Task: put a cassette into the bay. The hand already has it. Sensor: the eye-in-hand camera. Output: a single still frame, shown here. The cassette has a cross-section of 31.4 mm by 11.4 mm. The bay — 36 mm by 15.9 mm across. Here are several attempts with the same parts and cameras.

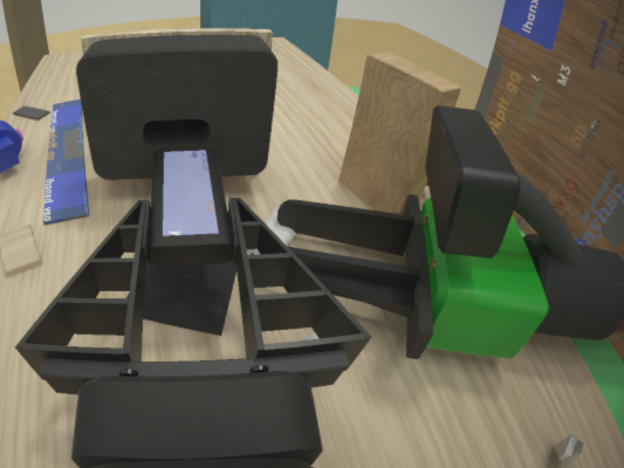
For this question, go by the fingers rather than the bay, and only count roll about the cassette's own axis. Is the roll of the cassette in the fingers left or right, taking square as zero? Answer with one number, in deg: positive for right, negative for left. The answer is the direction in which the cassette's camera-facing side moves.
0
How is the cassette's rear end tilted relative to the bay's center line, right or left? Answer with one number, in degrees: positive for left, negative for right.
-1
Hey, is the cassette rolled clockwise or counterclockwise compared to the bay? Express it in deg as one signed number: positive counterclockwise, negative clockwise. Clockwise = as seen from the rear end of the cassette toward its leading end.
0
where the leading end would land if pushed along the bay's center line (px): [184, 142]

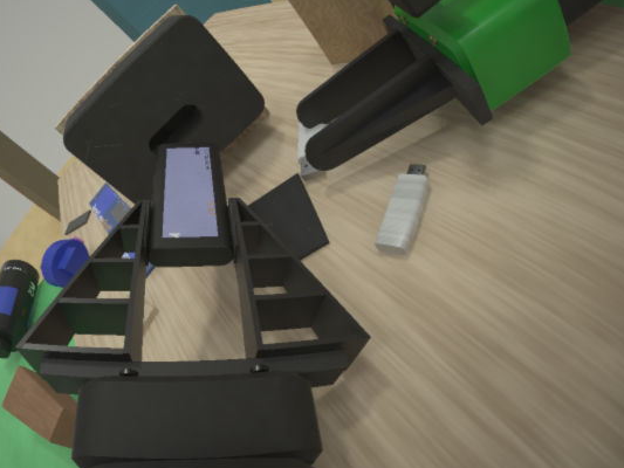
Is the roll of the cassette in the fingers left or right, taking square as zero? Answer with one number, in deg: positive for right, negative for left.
0
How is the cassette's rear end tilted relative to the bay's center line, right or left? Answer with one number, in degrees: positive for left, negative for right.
+14
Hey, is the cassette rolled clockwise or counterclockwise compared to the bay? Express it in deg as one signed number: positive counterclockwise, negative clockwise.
-40
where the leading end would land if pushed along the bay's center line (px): [176, 137]

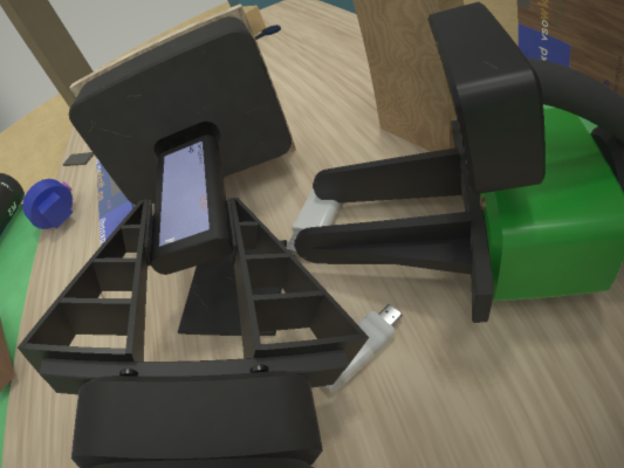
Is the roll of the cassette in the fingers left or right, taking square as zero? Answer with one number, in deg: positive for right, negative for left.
-24
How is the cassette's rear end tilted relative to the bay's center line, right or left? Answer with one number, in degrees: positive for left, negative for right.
0
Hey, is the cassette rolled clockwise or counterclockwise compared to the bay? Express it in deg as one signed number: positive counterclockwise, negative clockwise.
0
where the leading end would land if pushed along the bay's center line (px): [187, 144]

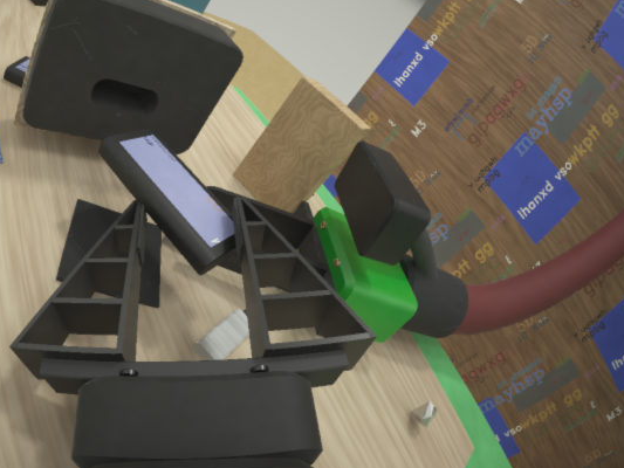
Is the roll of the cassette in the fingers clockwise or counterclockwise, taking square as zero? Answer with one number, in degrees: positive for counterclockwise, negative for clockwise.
-34
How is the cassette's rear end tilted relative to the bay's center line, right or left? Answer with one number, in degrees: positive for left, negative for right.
-22
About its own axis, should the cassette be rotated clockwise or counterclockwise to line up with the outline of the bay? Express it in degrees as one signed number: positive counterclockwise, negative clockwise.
-3
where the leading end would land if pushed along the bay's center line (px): [118, 106]

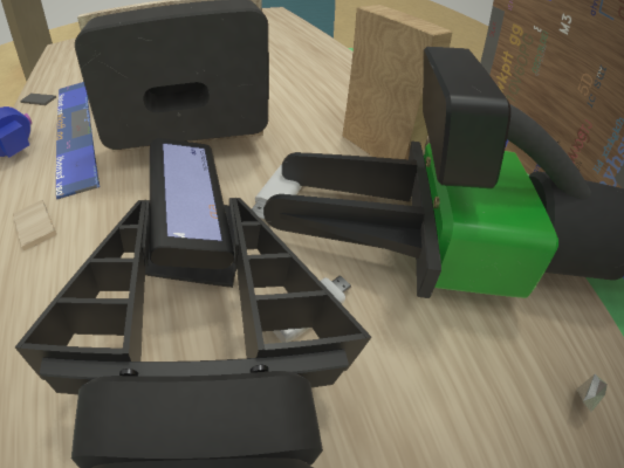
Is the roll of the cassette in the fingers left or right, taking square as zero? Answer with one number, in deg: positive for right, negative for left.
+13
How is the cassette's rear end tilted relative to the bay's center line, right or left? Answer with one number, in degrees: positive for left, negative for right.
-2
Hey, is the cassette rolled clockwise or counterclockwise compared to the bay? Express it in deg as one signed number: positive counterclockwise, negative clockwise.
-18
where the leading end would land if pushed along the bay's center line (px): [179, 120]

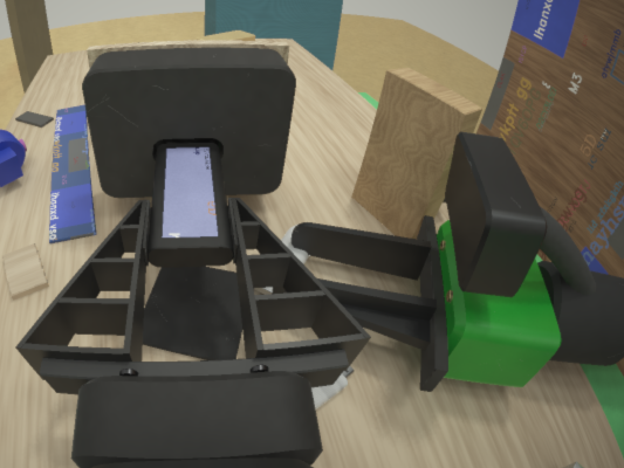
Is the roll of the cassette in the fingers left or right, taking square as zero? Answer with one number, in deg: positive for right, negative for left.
0
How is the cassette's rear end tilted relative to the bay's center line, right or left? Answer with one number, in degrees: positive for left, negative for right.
0
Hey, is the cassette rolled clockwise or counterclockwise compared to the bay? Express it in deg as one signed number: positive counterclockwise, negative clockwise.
0
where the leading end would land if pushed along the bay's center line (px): [187, 152]

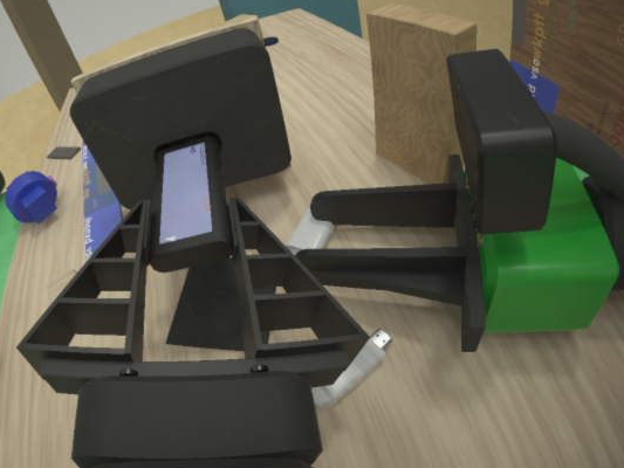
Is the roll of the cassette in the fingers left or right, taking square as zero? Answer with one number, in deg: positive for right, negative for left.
-17
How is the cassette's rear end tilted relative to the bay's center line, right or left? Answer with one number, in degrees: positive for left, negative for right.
0
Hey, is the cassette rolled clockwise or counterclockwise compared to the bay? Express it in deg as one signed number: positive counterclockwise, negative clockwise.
0
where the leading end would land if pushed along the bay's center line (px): [187, 149]

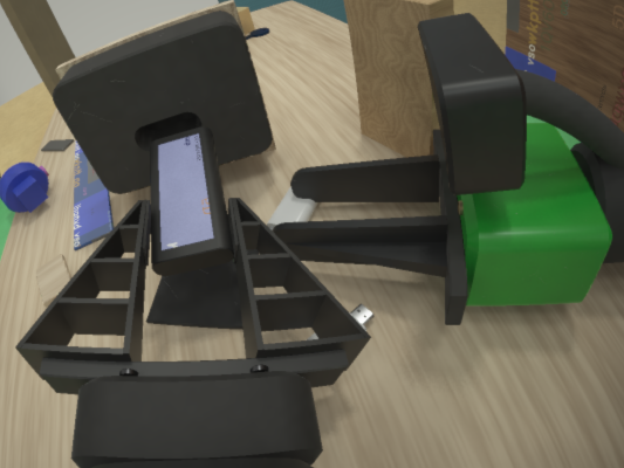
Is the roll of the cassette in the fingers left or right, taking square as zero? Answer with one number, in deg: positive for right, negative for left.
-16
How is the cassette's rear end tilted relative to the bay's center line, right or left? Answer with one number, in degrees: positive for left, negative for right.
-4
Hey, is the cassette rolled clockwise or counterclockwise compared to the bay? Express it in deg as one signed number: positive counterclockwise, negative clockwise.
-2
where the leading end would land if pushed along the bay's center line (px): [181, 130]
